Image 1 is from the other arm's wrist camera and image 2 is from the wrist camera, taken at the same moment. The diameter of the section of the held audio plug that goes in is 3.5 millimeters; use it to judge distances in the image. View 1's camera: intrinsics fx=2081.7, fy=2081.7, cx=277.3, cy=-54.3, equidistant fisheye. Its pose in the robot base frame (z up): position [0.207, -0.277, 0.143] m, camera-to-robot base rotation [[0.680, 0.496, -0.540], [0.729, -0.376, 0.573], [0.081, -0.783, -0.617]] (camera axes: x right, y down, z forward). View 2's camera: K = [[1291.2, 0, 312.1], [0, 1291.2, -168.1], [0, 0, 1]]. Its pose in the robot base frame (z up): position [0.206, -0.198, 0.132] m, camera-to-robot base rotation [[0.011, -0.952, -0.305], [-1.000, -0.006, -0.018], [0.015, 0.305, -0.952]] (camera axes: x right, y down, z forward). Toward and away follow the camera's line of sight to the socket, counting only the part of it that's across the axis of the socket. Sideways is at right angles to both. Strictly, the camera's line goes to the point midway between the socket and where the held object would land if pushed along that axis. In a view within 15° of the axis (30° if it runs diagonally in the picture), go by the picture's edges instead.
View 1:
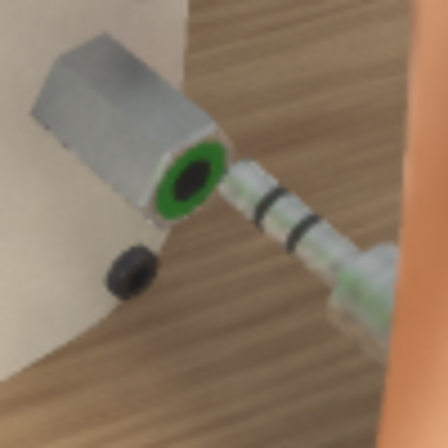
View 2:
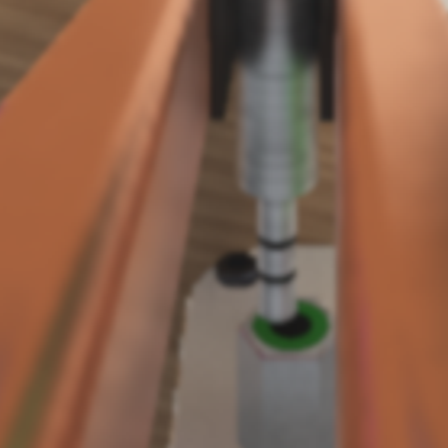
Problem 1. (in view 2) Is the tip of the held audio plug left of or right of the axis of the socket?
left
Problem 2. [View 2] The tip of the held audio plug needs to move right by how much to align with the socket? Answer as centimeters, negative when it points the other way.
0.13
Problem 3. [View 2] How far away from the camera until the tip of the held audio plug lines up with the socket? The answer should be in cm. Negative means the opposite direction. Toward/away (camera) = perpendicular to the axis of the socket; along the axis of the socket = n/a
0.22
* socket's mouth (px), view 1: (191, 179)
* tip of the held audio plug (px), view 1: (231, 174)
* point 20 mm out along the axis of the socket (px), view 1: (376, 334)
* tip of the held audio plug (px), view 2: (276, 313)
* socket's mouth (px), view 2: (290, 325)
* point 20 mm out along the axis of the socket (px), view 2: (292, 134)
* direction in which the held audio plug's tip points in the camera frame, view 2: [-0.01, 0.96, 0.29]
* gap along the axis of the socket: 0.30 cm
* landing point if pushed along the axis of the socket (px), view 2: (276, 340)
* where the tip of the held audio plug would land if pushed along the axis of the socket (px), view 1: (205, 152)
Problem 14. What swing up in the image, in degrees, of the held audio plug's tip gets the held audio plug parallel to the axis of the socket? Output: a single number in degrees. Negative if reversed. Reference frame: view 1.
-0.6
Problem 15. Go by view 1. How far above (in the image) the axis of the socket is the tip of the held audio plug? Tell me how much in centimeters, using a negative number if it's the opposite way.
0.23
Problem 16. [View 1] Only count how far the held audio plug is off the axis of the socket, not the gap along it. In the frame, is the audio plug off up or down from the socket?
up
